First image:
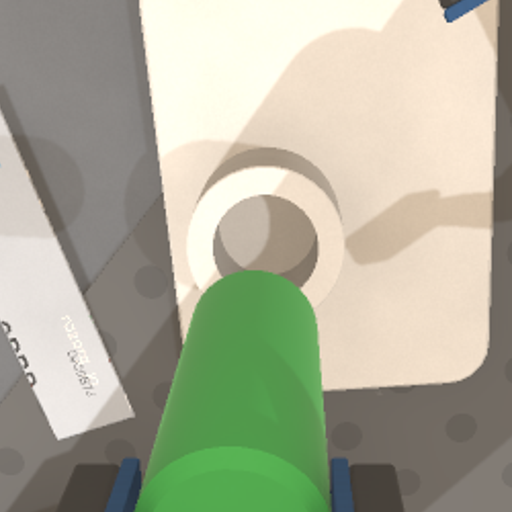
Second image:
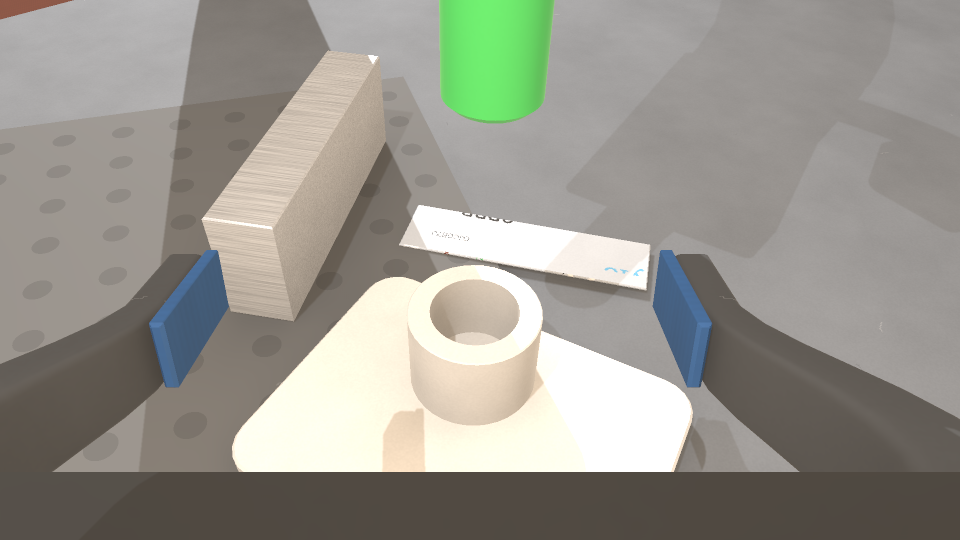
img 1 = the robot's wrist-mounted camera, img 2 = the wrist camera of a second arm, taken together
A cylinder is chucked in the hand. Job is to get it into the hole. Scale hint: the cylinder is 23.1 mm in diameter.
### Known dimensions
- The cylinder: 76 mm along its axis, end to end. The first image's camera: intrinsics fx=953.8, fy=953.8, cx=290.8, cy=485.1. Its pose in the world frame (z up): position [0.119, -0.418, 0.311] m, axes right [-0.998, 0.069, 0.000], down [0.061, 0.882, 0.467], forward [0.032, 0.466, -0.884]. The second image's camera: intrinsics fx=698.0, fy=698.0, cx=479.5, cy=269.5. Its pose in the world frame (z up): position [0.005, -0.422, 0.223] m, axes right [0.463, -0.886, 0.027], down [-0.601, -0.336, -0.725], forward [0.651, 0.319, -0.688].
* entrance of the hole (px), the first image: (265, 249)
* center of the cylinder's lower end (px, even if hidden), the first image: (254, 329)
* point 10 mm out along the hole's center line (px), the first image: (264, 259)
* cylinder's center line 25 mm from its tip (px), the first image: (249, 379)
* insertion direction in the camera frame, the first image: [0.00, -0.47, 0.88]
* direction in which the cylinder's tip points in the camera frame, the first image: [0.00, -0.47, 0.88]
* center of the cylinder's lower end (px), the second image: (492, 100)
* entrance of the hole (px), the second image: (474, 310)
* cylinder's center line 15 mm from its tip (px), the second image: (495, 35)
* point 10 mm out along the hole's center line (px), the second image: (475, 286)
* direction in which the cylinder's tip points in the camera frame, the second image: [-0.03, 0.72, 0.69]
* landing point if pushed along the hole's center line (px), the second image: (482, 313)
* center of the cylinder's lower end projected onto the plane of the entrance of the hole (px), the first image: (264, 238)
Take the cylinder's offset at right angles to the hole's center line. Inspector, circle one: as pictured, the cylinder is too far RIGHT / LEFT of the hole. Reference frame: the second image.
Right
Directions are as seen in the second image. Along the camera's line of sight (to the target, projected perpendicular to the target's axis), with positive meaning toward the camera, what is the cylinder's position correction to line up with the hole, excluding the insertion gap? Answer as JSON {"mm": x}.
{"mm": -1.0}
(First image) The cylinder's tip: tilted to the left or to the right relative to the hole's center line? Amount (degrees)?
0°
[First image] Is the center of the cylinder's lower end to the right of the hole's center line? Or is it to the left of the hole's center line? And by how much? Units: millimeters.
left, 0.3 mm
